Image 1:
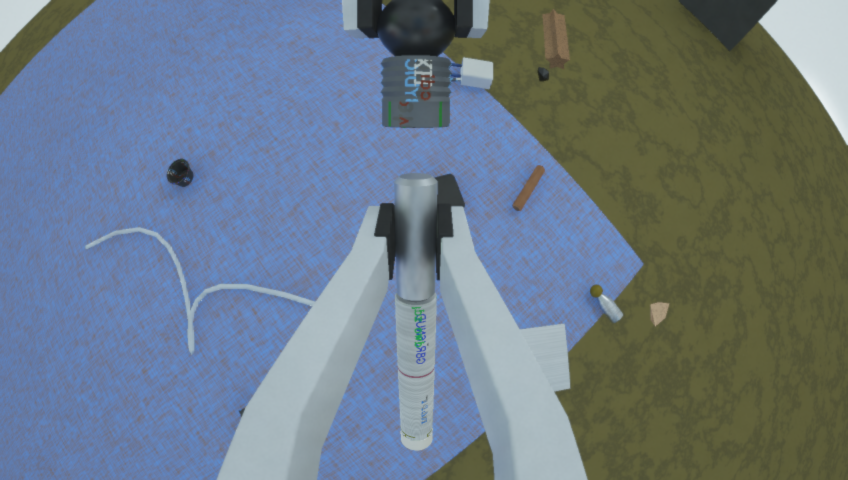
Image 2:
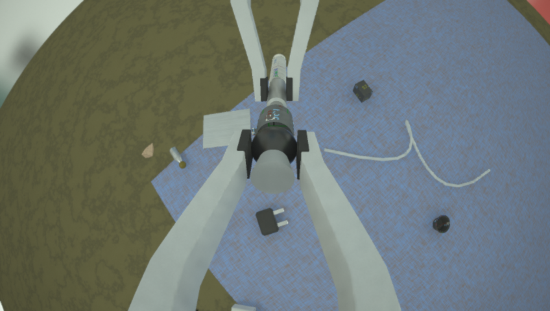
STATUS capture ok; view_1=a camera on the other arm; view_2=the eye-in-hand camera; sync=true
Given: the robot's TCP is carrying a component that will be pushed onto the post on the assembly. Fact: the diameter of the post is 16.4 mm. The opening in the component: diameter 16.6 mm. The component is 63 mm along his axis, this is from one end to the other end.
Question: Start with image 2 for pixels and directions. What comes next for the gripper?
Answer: It's lined up and straight, so slide it straight on.
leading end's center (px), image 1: (415, 125)
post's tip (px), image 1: (415, 176)
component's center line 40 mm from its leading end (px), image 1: (416, 18)
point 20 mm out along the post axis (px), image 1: (415, 123)
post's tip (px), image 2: (276, 107)
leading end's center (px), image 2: (275, 119)
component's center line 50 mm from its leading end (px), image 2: (273, 162)
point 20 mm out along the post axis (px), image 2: (275, 119)
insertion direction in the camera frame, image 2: [0.03, -0.61, 0.79]
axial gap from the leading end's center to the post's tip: 0.0191 m
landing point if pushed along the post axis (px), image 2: (276, 107)
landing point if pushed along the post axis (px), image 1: (415, 176)
